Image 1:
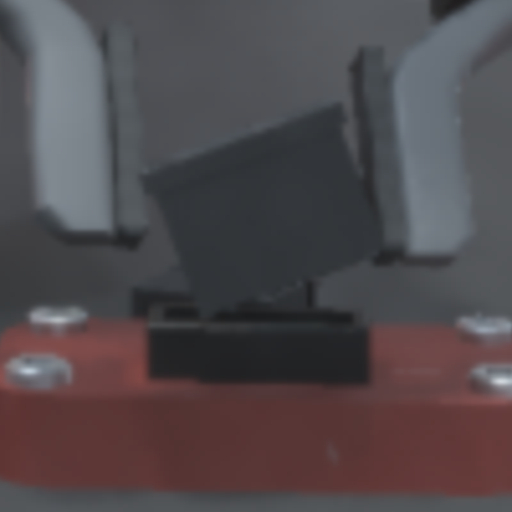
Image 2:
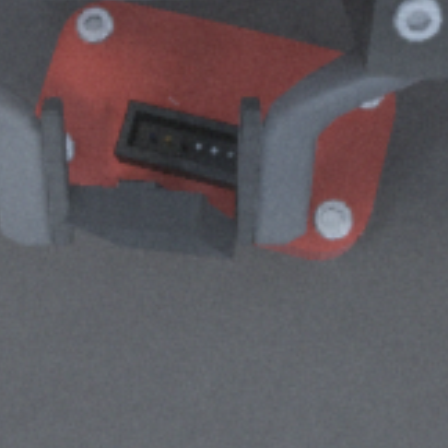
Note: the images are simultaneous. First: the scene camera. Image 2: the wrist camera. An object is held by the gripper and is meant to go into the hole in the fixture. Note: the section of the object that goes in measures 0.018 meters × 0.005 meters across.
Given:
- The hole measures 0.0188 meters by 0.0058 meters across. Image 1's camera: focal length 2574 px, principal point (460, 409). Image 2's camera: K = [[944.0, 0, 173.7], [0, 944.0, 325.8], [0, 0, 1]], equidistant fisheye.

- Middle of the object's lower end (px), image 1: (292, 282)
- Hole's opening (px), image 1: (259, 315)
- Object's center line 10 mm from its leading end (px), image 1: (255, 181)
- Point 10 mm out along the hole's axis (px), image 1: (261, 216)
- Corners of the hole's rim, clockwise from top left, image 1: (165, 307), (353, 311), (354, 324), (162, 320)
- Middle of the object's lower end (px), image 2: (178, 236)
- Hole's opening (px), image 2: (190, 142)
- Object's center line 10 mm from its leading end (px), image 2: (146, 217)
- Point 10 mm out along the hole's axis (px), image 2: (184, 123)
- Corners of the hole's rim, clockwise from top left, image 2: (136, 110), (255, 139), (245, 175), (125, 145)
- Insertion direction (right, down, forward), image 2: [0.09, 0.07, 0.99]
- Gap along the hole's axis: 0.007 m
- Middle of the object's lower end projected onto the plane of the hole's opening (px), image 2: (182, 243)
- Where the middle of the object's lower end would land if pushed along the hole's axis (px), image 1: (290, 353)

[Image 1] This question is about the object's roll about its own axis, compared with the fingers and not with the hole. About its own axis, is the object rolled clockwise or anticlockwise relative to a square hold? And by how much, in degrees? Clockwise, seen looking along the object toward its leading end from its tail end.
Clockwise, 12 deg

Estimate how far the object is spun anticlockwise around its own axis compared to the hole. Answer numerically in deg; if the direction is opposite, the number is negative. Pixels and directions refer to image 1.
5

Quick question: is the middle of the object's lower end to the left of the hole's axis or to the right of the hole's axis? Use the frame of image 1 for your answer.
Right

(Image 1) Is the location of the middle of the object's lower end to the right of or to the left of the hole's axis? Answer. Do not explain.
Right

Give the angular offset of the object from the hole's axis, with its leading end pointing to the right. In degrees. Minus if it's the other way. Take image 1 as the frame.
21

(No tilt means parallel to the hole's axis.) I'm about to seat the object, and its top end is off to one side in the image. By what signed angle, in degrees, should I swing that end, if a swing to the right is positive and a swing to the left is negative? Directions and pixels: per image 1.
21°

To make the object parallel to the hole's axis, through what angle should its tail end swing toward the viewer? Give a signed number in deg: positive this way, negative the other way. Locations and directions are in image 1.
0

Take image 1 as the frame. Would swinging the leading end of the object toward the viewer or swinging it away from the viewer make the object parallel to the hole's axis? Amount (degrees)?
0 deg

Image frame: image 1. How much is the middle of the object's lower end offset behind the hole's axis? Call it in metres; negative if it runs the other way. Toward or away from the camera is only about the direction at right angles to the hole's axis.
-0.015

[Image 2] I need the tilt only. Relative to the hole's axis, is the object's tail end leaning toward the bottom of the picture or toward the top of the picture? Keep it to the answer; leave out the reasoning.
Up

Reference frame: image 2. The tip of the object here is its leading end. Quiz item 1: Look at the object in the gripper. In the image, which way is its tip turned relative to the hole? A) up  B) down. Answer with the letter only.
B
